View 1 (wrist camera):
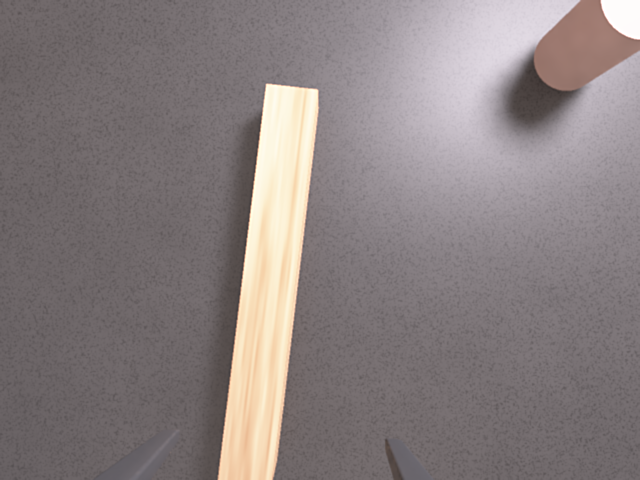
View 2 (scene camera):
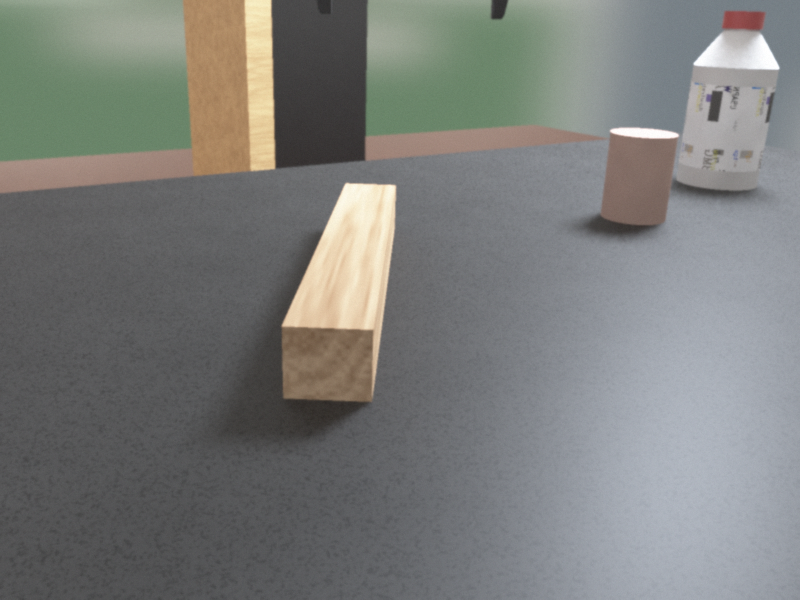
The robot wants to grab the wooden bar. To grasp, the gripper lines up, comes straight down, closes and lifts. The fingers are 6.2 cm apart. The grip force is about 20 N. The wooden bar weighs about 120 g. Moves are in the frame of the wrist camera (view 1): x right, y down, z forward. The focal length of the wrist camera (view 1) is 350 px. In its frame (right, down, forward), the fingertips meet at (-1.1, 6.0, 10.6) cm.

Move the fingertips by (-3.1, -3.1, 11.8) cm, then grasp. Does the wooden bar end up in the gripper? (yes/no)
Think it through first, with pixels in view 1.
Open fingertips: (204, 283) and (301, 287)
Their height above the table: 0.8 cm
Way in: clear.
The fingers overlap it by 1.9 cm from their tips.
Width at the pads: 3.0 cm
Once gripped, the pads press on it about 5° from head-on.
Weight: about 120 g
Center of mass: (271, 280), 0.4 cm horizontally from the middle of where it's gripped
The pads can hold that.
Answer: yes
